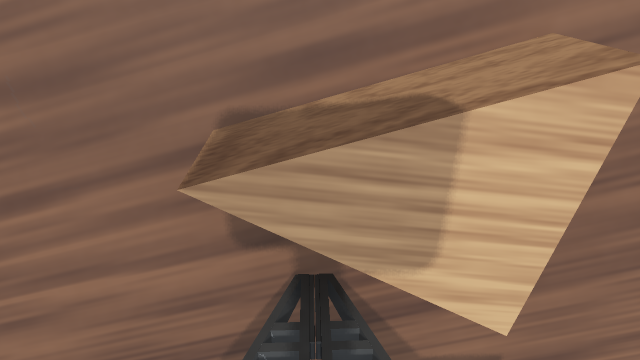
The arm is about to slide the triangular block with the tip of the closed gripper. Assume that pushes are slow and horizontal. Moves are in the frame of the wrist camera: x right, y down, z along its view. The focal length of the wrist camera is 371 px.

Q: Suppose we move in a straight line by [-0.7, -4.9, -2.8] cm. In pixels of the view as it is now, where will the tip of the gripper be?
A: [276, 84]

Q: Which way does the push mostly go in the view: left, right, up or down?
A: up

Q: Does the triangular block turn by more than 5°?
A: Yes.
